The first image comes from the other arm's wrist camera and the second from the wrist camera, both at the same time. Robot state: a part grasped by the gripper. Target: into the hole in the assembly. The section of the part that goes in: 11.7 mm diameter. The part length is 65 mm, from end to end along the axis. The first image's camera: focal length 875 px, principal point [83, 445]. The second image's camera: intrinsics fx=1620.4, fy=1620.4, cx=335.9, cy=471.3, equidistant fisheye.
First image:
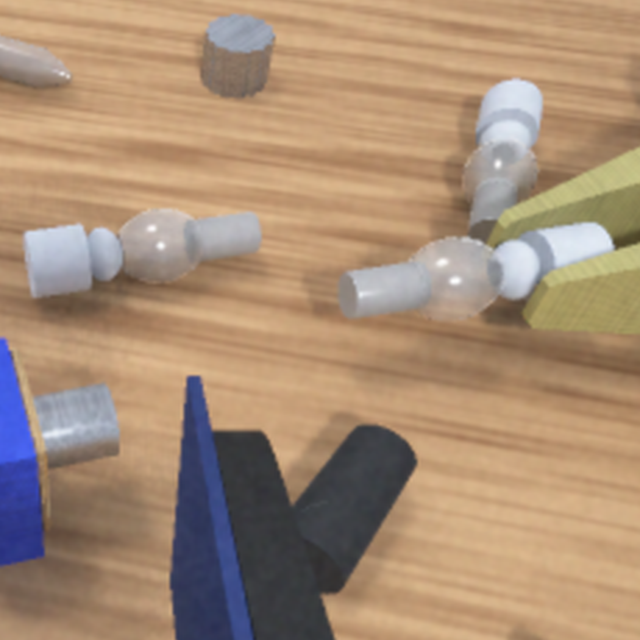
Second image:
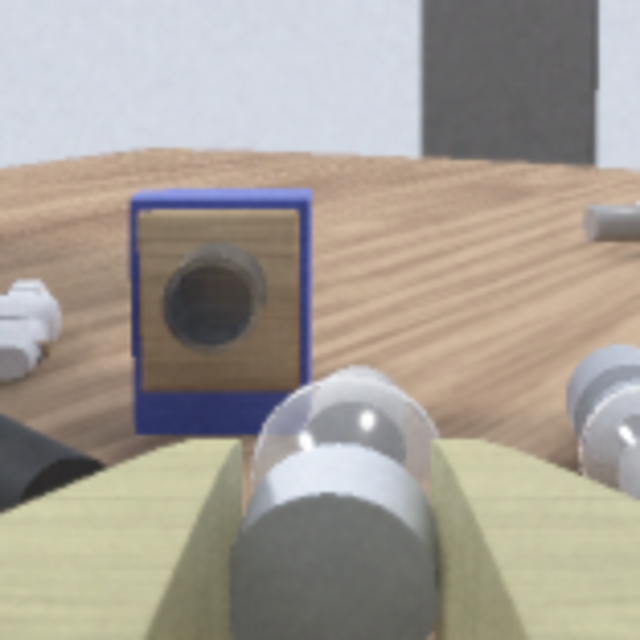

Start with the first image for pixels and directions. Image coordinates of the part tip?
[347, 295]
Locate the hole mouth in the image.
[110, 419]
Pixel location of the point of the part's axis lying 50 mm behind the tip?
[534, 266]
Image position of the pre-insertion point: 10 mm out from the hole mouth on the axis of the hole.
[154, 410]
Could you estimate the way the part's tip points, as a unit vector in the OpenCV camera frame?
[-0.98, 0.17, -0.11]
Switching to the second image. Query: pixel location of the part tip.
[358, 413]
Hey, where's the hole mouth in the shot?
[211, 305]
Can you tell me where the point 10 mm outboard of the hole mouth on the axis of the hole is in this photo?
[206, 316]
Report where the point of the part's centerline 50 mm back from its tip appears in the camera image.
[338, 540]
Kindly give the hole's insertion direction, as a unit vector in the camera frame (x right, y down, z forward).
[0.01, -0.27, 0.96]
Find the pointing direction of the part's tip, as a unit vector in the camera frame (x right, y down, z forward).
[0.05, -0.27, 0.96]
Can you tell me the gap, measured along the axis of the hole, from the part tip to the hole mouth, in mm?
66.5 mm
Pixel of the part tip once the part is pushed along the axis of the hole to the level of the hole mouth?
[358, 316]
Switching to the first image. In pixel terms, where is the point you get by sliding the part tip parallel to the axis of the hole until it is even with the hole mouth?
[84, 344]
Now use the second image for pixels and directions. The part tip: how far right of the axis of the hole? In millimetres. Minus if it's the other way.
+23.7
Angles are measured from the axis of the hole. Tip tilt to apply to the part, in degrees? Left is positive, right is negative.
+2.2°
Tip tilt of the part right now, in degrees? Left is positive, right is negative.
-2.2°
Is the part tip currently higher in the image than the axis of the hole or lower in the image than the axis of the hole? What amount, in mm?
Lower, 1.8 mm
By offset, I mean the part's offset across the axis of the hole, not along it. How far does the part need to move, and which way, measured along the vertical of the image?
1.8 mm toward the top
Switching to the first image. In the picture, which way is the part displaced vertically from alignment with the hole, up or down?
Up
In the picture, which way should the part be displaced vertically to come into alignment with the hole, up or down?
Down
